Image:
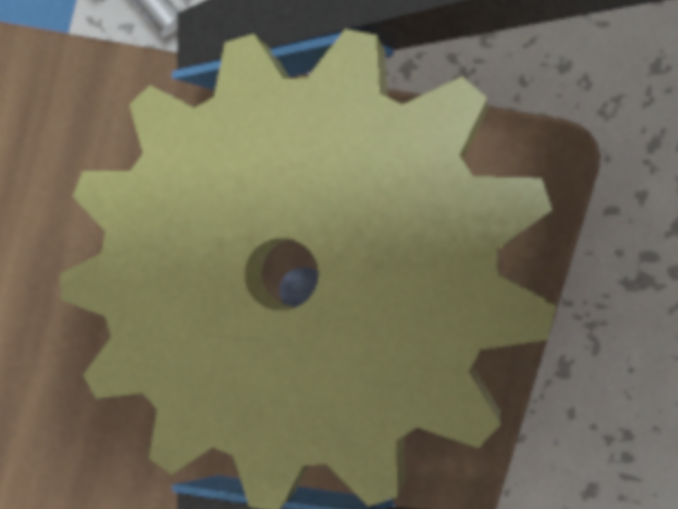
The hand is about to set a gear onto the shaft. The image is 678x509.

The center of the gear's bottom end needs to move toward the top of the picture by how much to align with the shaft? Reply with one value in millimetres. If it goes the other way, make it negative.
-1.6

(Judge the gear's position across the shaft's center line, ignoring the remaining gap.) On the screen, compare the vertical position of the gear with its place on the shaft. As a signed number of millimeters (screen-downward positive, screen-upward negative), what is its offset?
-1.6 mm

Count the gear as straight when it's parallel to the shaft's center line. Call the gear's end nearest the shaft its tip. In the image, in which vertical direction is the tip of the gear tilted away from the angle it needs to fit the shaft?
Up

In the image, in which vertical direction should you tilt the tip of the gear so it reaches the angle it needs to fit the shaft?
Down
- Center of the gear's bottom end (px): [296, 272]
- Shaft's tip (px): [304, 290]
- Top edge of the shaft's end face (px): [304, 267]
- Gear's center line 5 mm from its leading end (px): [287, 273]
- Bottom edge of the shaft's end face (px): [304, 314]
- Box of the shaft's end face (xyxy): [279, 267, 328, 313]
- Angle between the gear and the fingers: 71.2 degrees
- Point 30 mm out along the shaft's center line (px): [290, 282]

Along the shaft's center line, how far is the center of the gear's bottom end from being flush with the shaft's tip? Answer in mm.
Hard to tell when looking along the axis: about 2 to 16 mm. A side view would help.
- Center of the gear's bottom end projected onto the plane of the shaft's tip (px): [301, 277]
